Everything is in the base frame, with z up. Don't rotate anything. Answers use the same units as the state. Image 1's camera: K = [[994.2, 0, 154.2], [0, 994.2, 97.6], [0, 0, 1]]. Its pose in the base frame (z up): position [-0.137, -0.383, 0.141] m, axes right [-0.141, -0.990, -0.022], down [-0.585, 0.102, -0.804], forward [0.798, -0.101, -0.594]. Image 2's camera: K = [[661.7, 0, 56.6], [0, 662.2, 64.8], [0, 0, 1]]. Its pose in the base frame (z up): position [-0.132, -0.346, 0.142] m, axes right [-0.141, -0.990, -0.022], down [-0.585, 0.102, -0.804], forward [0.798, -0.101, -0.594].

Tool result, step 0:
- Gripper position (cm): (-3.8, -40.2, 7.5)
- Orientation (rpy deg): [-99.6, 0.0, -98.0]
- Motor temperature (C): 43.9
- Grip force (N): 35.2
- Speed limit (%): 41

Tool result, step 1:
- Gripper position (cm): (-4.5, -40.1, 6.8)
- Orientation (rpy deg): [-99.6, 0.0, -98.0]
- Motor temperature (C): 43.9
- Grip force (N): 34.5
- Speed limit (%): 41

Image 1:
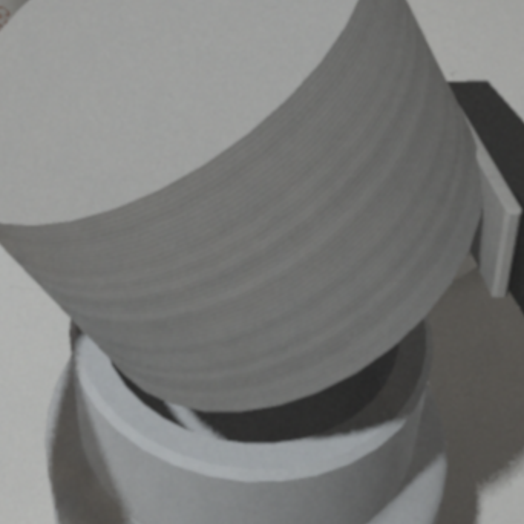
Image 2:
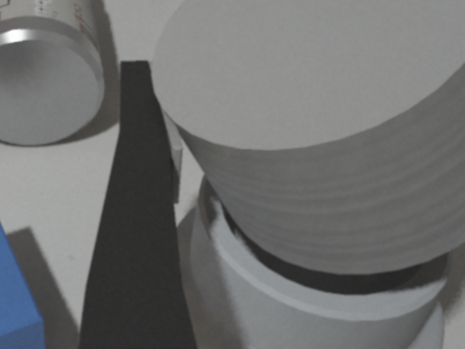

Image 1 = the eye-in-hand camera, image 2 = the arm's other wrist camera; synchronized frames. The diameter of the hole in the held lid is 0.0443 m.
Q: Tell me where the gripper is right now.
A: (-4.5, -40.1, 6.8)

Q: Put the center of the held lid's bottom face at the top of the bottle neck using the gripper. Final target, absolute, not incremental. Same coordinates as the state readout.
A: (-4.5, -39.8, 5.3)

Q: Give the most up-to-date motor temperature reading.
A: 43.9 C
